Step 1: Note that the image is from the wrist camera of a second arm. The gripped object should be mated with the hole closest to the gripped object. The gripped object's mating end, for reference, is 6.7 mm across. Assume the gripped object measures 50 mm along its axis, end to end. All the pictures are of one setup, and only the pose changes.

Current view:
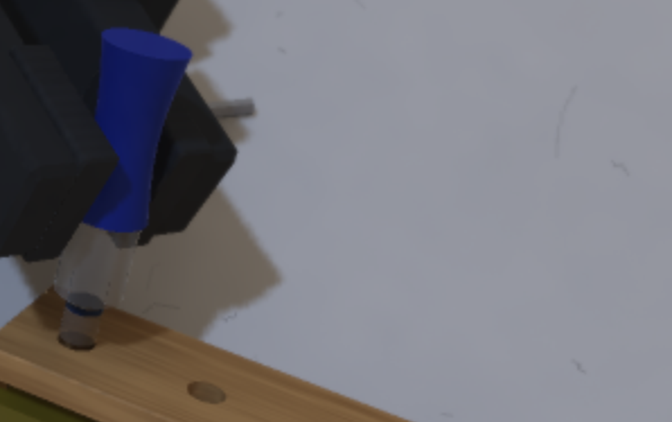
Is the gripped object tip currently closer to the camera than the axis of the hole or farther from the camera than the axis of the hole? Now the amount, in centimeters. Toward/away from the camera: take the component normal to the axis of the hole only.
0.00 cm
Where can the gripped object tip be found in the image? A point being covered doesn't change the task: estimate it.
(77, 337)
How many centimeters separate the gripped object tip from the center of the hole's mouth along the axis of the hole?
0.08 cm

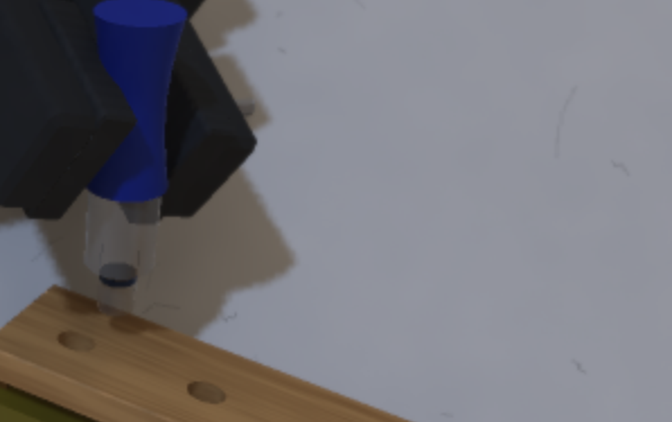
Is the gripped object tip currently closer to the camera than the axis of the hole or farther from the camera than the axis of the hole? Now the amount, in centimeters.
farther, 0.65 cm
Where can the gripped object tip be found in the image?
(115, 307)
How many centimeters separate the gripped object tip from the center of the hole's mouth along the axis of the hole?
0.49 cm

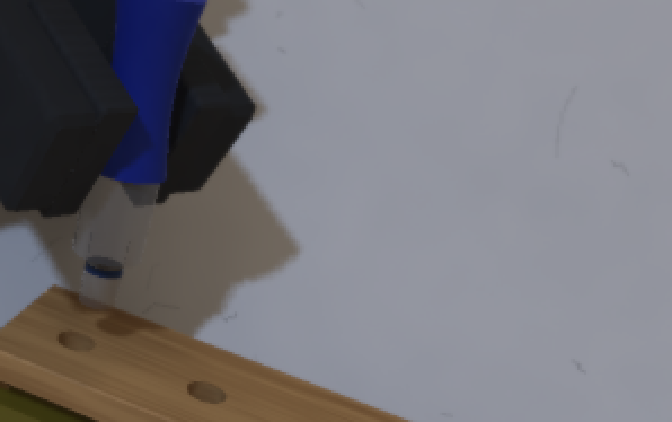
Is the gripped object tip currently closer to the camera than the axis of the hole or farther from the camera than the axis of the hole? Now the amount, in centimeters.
farther, 0.26 cm
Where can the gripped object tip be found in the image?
(96, 302)
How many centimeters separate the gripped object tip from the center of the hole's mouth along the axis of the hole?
0.69 cm

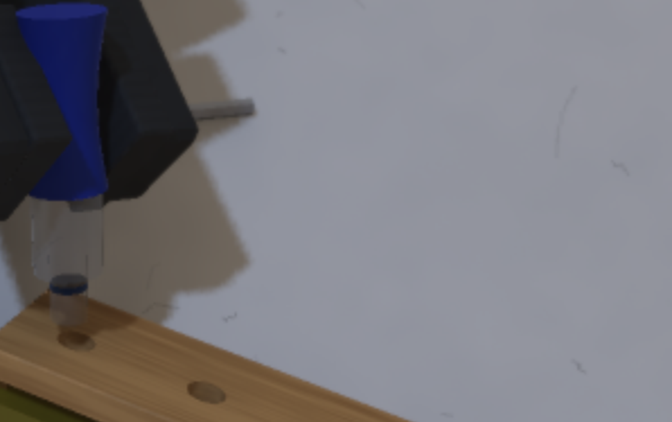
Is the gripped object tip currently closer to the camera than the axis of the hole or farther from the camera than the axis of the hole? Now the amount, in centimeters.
farther, 0.20 cm
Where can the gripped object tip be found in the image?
(69, 319)
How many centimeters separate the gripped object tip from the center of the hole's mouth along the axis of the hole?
0.29 cm

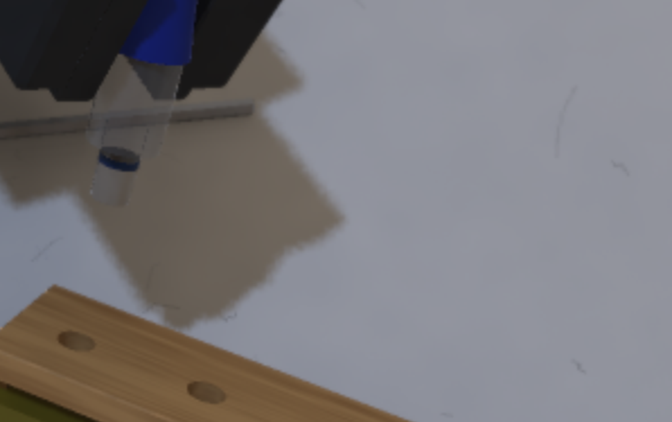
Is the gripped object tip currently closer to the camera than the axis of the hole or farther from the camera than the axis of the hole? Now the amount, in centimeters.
closer, 0.01 cm
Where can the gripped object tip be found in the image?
(109, 198)
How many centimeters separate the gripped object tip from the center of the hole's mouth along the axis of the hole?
2.65 cm
